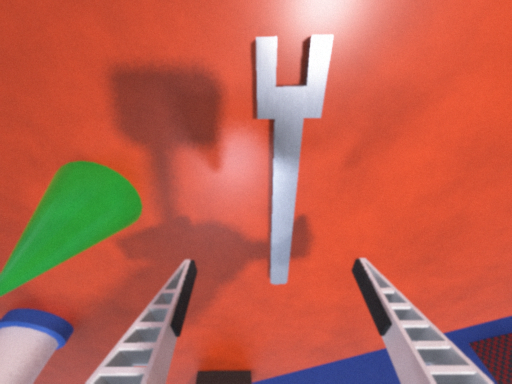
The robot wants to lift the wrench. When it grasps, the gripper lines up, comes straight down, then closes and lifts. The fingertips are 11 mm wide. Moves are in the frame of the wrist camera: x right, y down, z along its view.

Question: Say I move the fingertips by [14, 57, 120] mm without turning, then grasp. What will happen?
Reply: It swings in the fingers, since they grip too far from its center of mass.
